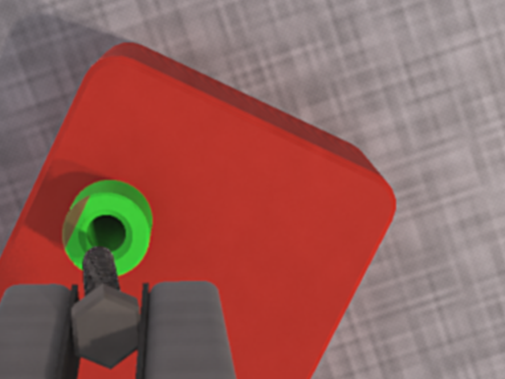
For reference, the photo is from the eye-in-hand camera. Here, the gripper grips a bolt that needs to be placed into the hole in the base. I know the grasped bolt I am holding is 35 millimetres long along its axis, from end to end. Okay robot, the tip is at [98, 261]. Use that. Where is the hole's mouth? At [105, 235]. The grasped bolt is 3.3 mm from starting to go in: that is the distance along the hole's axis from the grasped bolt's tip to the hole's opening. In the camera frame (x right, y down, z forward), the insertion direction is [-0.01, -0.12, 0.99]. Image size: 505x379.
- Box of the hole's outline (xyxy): [85, 216, 125, 255]
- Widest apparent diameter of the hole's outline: 40 px
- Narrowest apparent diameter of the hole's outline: 38 px
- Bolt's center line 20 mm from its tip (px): [102, 296]
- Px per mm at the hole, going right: 6.3
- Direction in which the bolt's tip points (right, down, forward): [-0.15, 0.00, 0.99]
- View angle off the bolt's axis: 13.1°
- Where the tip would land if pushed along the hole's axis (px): [100, 254]
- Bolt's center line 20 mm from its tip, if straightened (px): [80, 313]
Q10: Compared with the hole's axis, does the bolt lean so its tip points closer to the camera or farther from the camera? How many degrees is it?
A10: 9.0° farther
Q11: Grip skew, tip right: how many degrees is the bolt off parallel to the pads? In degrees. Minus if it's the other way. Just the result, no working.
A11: -8.6
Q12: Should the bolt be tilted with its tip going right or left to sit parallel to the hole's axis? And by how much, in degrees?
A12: 5.9° right
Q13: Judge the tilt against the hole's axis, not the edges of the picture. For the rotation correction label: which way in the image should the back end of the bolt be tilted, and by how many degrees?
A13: Left, 5.9°
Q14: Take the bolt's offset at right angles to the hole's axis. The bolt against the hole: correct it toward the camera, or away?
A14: toward the camera
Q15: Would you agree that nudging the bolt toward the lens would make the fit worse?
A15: No
